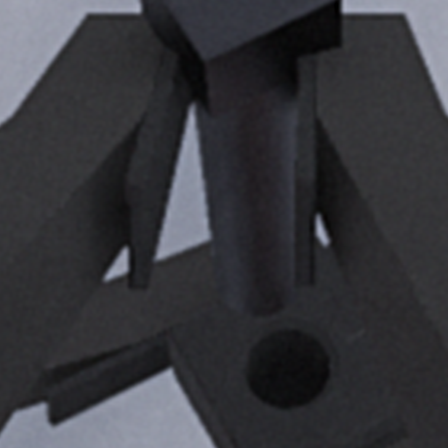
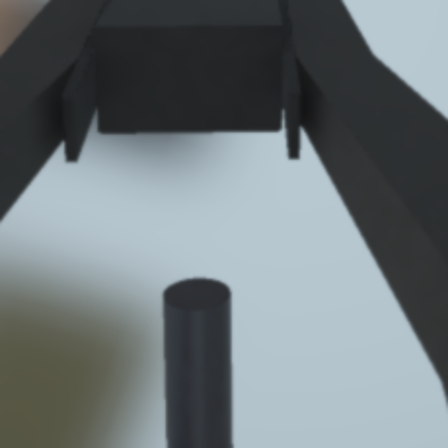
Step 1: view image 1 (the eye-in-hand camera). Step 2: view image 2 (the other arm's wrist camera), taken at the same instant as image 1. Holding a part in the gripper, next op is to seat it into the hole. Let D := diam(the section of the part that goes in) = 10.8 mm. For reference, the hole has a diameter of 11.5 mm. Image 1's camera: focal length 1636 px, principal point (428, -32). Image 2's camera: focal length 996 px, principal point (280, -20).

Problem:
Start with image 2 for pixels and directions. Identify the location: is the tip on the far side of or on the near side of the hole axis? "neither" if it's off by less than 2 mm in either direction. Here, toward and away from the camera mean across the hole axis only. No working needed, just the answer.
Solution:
Near side
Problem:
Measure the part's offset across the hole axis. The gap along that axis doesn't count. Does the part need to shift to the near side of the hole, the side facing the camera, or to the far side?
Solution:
far
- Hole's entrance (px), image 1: (287, 364)
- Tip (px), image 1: (260, 274)
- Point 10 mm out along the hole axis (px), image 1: (286, 332)
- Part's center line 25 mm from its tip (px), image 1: (251, 167)
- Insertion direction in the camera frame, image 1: [-0.05, 0.61, 0.79]
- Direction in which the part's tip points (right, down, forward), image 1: [-0.05, 0.61, 0.79]
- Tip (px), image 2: (197, 293)
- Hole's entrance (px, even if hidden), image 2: (194, 110)
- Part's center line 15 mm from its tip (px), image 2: (198, 381)
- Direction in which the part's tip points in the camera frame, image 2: [0.00, -0.99, -0.17]
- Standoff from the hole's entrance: 28.9 mm
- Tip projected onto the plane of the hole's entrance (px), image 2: (194, 116)
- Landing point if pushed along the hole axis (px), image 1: (267, 375)
